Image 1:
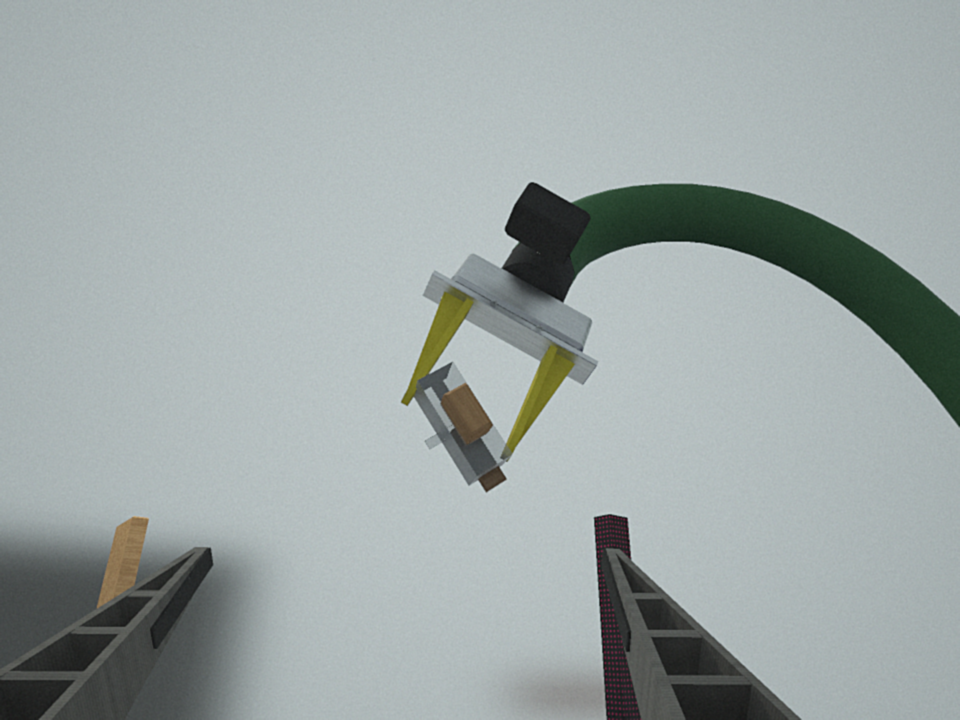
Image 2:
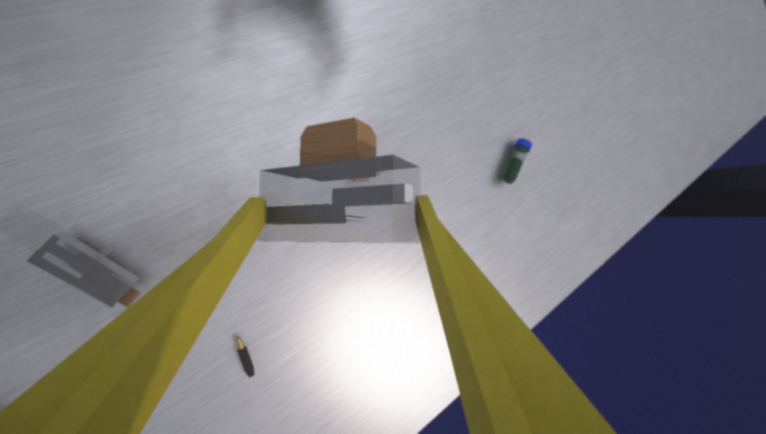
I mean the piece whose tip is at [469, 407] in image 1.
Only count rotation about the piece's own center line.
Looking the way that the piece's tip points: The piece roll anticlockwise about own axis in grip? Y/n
Yes
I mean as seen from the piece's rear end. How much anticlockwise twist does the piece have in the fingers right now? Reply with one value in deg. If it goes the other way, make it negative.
30
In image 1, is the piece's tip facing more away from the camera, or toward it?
Toward
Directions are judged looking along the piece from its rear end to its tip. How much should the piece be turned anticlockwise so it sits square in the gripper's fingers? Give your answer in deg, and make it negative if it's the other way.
-30
